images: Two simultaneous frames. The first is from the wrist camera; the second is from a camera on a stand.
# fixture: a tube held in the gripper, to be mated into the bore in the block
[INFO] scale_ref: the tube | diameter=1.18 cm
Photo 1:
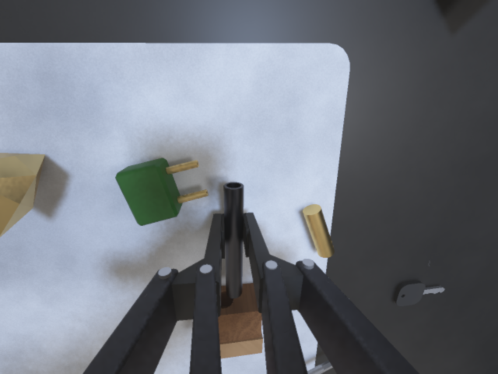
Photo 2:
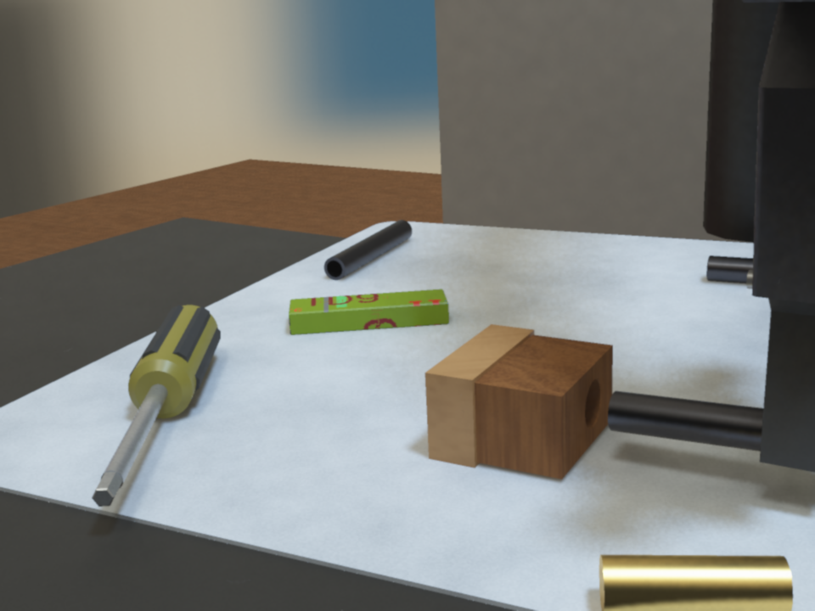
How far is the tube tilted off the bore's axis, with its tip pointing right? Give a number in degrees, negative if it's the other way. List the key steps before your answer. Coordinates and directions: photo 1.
Tip at [234, 291]
50 mm back along its center line: [233, 232]
If it were straight, that would be at [233, 231]
The difference has a component of 0.1 px right
At about 1.58 px/mm, that's 0.1 / 1.58 = 0.1 mm
Its tail end leans asin(0.1 / 50) = 0° that way
Final answer: 0
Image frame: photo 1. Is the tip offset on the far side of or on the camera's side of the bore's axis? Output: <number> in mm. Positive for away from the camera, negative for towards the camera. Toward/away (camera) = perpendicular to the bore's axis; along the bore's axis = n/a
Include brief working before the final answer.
Photo 1: tip at [234, 291], bore at [223, 299]
Photo 2: tip at [614, 410], bore at [593, 403]
Let g be the gap along the axis, d the offset away from photo 1's camera, and s the offset to the right in photo 1
s ≈ 7.8 mm
In photo 1 it looks 4.2 mm out along the axis: 0.67 g + 0.74 d - 0.02 s = 4.2
In photo 2 it looks 6.1 mm out along the axis: 0.95 g + 0.11 d - 0.27 s = 6.1
Solving: g = 8.9 mm, d = -2.2 mm
Final answer: -2.2
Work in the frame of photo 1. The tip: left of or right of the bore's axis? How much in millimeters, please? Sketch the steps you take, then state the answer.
Tip at [234, 291], bore at [223, 299]
Gap along the axis ≈ 8.9 mm
Pushed straight in, it lands at [234, 300]
Its miss has a component of 10.6 px right
Scale that way ≈ 1.36 px/mm
Offset = 10.6 / 1.36 = 7.8 mm
Final answer: 7.8 mm right
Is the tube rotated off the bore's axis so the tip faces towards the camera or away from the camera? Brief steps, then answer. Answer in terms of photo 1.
If it were straight, the tube would be seen about 43° from end-on
It's seen about 41° from end-on
Its tail end leans 43 - 41 = 2° towards the camera, so its tip points away from the camera
Final answer: away
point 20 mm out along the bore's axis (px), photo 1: [222, 277]
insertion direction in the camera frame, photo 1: [-0.02, 0.94, 0.34]
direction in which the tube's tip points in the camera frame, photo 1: [-0.02, 0.93, 0.37]
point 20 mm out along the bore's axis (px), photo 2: [658, 414]
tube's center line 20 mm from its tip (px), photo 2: [682, 419]
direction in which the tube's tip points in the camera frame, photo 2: [-0.87, -0.07, 0.48]
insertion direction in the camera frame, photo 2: [-0.87, -0.11, 0.47]
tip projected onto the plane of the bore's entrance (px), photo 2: [585, 406]
